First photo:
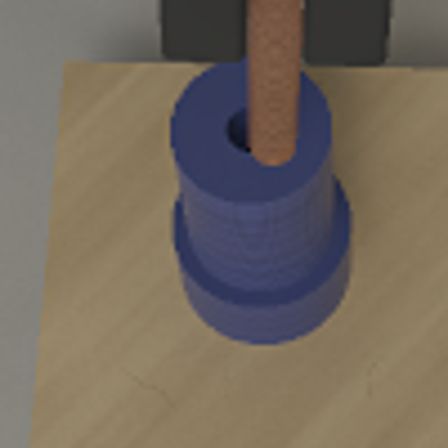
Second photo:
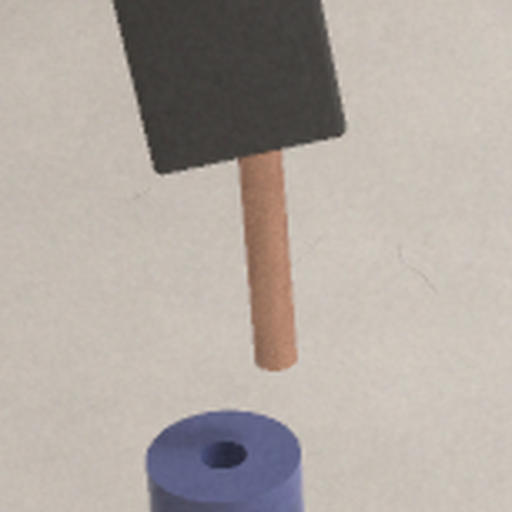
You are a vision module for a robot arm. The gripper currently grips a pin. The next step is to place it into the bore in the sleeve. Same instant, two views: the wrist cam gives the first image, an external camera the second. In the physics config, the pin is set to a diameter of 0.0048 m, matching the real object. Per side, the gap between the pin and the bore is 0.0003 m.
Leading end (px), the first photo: (272, 144)
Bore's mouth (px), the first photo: (250, 129)
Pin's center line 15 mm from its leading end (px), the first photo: (274, 70)
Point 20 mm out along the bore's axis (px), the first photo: (240, 36)
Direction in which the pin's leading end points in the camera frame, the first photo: [0.02, 0.31, 0.95]
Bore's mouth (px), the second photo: (223, 455)
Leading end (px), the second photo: (276, 359)
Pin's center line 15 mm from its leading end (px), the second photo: (266, 241)
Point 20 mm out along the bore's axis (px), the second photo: (213, 304)
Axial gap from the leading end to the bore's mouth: 10.1 mm
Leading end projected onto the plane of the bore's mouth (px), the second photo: (280, 434)
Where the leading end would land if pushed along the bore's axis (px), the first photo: (276, 186)
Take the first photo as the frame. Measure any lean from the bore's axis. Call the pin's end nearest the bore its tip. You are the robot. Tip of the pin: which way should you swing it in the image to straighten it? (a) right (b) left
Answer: a
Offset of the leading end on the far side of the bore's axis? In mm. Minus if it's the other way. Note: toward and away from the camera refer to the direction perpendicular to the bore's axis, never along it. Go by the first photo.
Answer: -7.0
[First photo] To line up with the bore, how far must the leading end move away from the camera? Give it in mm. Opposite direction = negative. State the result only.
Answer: 7.0
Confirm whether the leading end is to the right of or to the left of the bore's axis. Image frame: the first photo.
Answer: Right
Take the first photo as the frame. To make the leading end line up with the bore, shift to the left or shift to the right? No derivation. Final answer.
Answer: Left
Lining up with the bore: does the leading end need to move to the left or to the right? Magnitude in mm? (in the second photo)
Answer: Left, 6.6 mm
